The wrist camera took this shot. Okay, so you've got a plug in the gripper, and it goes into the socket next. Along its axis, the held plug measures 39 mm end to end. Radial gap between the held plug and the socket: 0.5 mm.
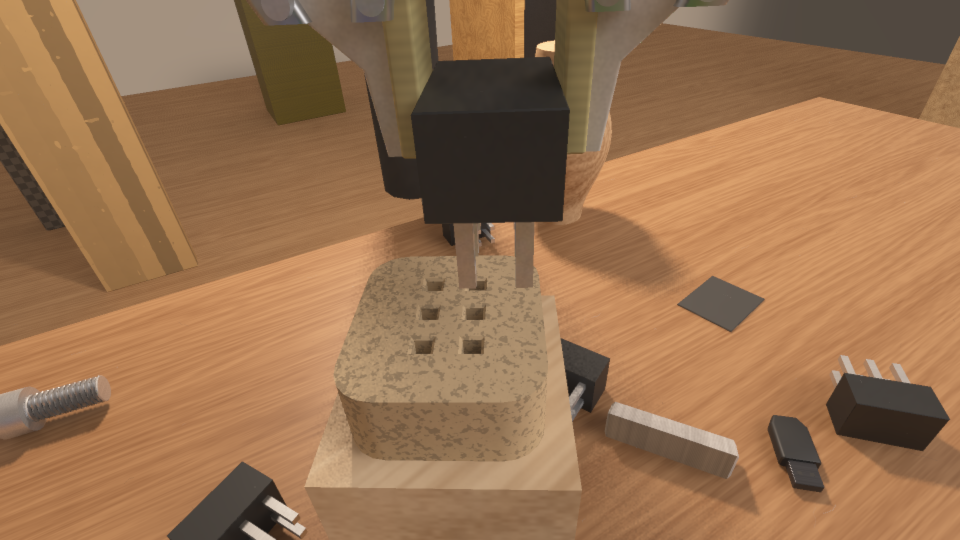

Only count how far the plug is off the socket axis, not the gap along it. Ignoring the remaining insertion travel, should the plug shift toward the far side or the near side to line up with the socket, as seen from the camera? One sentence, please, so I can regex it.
It should shift toward the far side.
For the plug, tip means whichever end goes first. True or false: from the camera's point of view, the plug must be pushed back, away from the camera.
True
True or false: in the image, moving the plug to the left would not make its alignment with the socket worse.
True
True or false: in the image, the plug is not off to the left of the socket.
True
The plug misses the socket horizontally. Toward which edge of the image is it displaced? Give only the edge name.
right
